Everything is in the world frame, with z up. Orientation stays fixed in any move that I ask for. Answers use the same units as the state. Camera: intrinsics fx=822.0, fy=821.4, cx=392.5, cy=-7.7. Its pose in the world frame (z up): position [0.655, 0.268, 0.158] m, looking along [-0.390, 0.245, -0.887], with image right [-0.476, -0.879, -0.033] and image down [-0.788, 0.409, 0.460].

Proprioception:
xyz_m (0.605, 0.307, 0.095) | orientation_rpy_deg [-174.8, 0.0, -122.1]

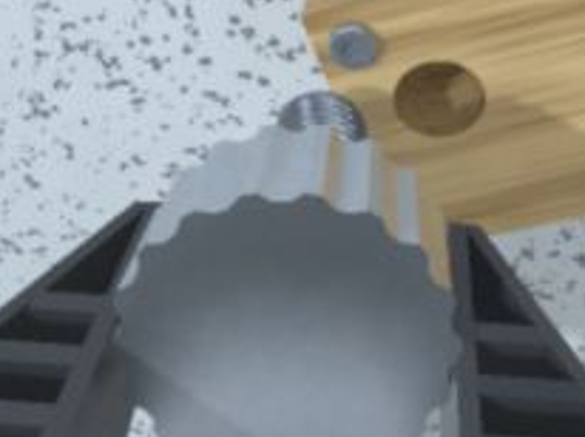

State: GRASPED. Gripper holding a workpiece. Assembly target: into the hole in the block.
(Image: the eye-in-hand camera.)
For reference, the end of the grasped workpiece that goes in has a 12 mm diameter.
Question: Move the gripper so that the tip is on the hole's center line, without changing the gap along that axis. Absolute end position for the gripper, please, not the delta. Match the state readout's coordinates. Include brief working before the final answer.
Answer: Now at (0.605, 0.307, 0.095)
Move by (-0.008, -0.013, 0.000)
x: 0.605 - 0.008 = 0.597
y: 0.307 - 0.013 = 0.294
z: 0.095 + 0.000 = 0.095
=> (0.597, 0.294, 0.095)
